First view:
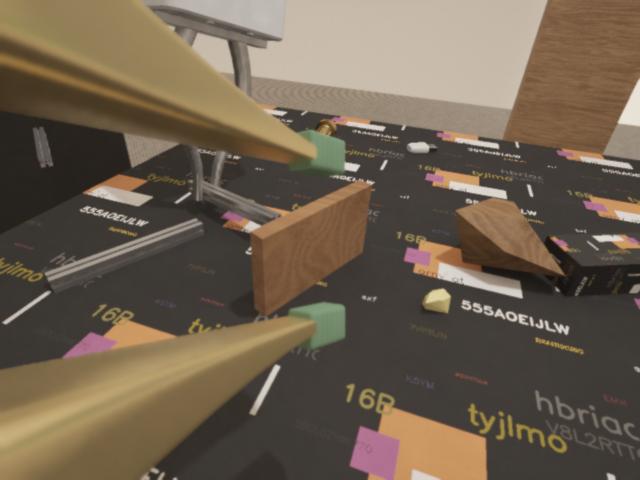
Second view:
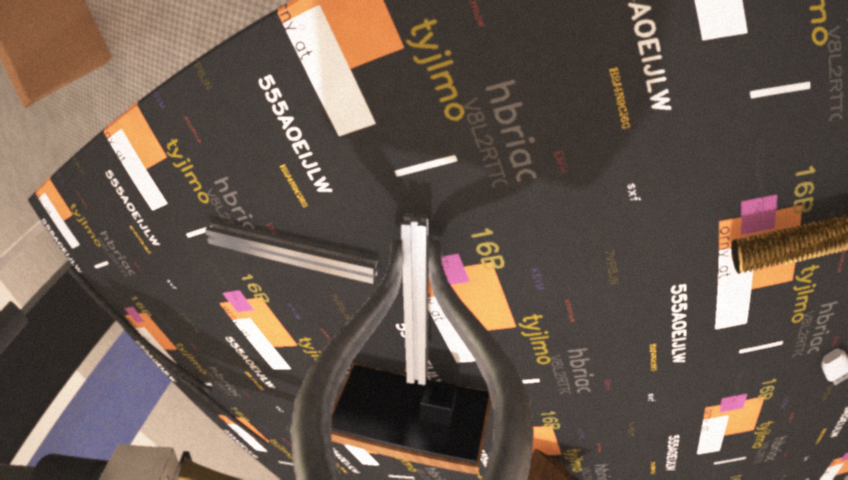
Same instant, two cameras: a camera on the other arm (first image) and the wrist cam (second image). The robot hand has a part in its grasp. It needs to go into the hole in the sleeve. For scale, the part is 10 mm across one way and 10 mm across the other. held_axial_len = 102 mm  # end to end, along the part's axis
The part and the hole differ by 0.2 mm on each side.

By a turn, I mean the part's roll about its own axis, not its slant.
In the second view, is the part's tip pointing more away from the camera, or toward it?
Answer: away
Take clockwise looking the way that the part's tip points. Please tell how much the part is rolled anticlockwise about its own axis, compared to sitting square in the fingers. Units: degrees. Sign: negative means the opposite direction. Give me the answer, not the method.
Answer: -9
